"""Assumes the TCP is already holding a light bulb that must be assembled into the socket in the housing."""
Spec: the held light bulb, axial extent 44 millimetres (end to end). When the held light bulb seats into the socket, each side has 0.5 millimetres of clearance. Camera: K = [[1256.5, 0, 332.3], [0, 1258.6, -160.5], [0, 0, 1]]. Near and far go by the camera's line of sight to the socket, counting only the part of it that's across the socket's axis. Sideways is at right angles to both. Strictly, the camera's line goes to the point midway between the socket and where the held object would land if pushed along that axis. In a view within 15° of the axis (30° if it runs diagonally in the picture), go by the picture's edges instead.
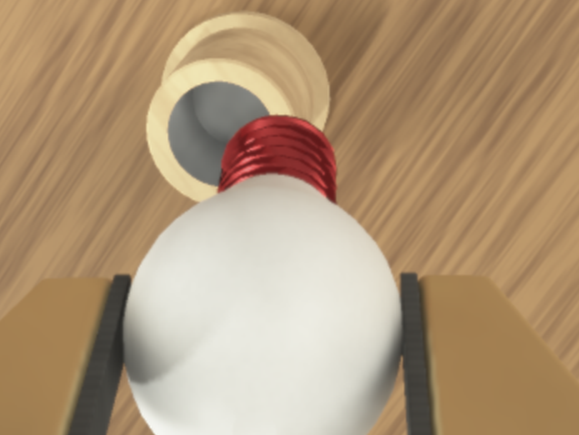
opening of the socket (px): (221,134)
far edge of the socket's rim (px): (197,179)
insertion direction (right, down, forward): [0.13, -0.14, 0.98]
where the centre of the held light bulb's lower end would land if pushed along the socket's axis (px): (303,111)
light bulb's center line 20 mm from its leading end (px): (270,264)
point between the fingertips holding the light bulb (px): (266,297)
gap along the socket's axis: 17.9 mm

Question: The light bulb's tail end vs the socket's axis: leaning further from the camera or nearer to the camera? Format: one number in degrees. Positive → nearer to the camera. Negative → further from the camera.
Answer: -4

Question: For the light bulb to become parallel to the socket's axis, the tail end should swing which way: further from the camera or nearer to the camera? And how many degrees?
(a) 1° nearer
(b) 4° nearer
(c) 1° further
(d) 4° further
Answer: b
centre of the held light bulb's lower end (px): (280,163)
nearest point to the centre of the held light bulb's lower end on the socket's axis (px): (188,188)
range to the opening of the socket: 17.5 cm

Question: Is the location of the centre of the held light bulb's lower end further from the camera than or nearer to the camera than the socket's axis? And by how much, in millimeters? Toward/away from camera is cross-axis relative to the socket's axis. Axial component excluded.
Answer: nearer, 8.5 mm

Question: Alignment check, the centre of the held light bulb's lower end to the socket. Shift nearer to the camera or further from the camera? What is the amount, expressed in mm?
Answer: further, 8.5 mm
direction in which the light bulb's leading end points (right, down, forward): [0.01, -0.28, 0.96]
